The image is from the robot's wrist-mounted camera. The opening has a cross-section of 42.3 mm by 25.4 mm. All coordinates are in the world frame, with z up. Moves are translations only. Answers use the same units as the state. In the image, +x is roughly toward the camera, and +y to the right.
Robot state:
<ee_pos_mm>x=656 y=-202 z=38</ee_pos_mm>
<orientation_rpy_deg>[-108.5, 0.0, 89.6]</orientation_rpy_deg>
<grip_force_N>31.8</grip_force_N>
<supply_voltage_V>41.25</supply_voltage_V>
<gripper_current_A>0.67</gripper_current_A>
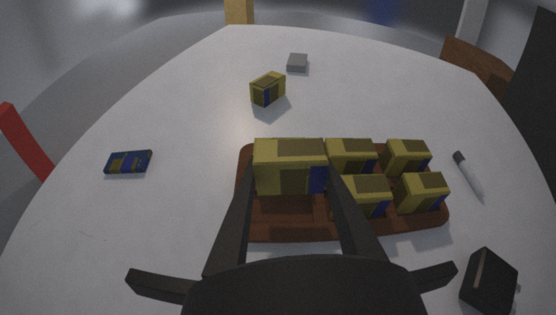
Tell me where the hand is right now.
x=656 y=-202 z=38
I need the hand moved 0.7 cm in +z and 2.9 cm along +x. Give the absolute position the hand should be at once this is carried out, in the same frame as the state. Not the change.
x=685 y=-202 z=45
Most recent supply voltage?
41.25 V
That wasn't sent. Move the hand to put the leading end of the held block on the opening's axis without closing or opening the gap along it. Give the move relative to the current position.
x=2 y=-5 z=0
